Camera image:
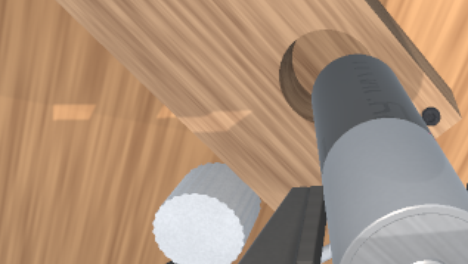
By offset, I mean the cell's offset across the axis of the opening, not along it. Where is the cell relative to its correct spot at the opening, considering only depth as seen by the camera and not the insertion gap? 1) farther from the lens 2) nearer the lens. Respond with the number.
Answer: 1
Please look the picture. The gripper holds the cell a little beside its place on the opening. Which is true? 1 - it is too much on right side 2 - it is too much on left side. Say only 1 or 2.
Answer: 1
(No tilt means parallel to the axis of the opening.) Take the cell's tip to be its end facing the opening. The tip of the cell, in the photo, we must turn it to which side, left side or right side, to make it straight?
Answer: right
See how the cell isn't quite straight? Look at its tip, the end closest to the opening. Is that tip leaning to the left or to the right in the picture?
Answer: Left
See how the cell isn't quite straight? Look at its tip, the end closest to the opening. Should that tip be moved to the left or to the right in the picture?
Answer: Right
